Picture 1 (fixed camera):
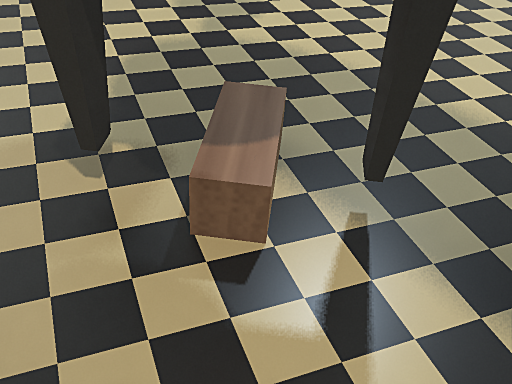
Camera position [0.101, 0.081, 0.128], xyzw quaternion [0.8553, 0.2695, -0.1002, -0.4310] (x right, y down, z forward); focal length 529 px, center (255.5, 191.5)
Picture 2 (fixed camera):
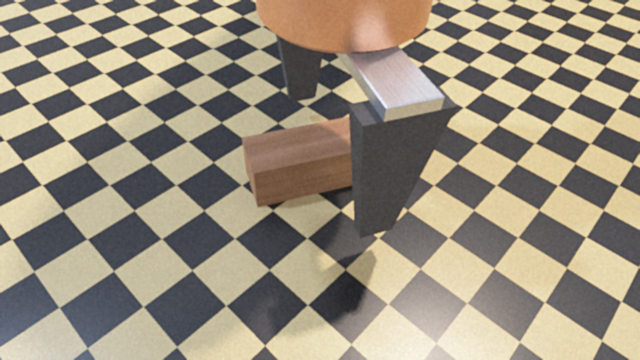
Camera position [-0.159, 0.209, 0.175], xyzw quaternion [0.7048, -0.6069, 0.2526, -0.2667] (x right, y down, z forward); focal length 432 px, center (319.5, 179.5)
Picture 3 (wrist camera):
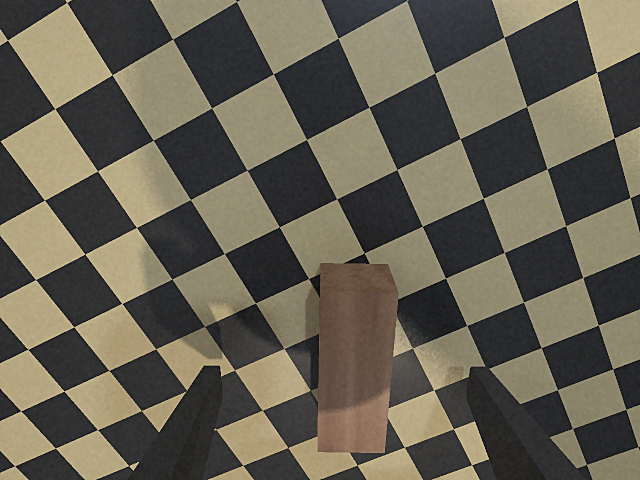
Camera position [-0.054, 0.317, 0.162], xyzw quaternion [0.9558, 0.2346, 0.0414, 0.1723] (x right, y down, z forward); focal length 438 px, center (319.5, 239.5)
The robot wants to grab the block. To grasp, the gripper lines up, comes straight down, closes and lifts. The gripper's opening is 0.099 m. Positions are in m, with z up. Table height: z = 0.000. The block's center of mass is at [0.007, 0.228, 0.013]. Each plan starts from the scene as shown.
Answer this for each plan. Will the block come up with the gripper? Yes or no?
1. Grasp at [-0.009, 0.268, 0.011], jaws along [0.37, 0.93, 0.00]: No
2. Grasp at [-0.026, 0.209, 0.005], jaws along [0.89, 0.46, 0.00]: No
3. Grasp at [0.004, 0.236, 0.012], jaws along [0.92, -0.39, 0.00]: Yes
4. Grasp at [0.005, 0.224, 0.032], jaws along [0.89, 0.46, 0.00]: No
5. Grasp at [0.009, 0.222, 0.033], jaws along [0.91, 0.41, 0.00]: No
